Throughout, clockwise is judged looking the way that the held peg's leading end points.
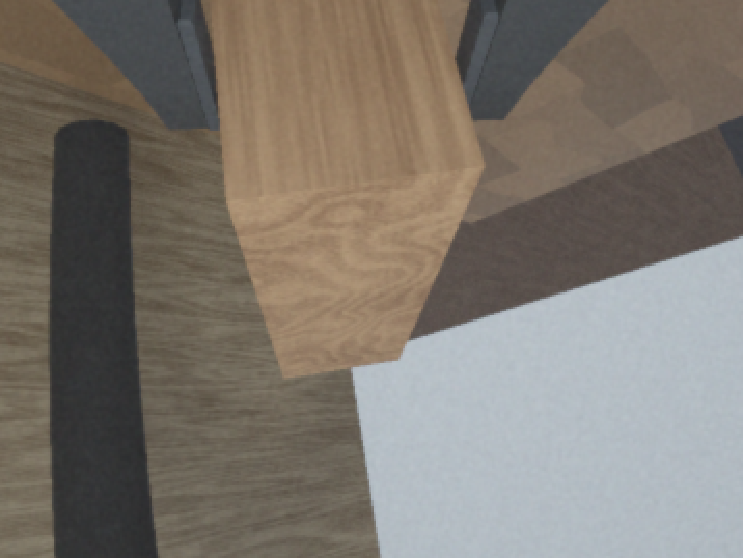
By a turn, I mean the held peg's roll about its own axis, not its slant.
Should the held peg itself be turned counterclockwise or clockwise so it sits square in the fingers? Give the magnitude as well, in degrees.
Clockwise, 7°
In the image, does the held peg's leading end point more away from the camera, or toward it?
Away
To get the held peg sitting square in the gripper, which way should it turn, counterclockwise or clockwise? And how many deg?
Clockwise, 7°
